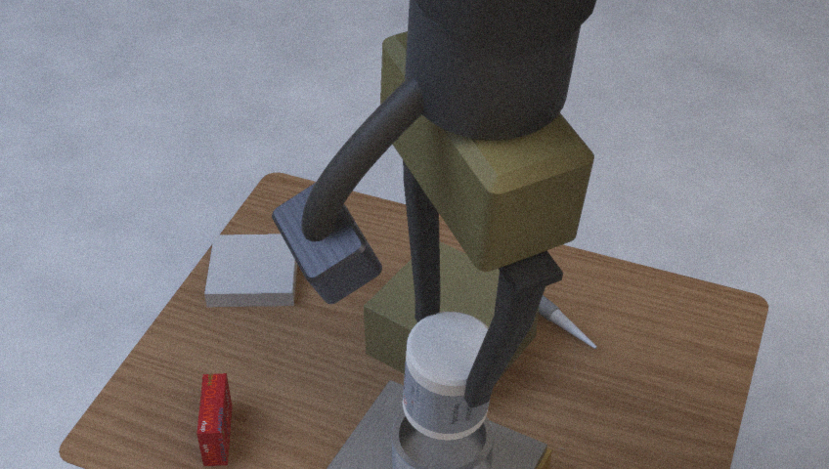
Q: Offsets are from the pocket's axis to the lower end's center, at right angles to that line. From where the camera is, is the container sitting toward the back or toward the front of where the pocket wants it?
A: front
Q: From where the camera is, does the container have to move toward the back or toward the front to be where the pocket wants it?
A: back
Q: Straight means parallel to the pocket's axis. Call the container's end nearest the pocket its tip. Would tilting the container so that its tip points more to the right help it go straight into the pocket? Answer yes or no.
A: yes
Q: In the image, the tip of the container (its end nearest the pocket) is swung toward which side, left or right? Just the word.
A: left
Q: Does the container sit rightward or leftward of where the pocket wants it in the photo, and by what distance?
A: Rightward, 1 mm
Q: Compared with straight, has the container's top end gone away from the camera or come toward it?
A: Toward
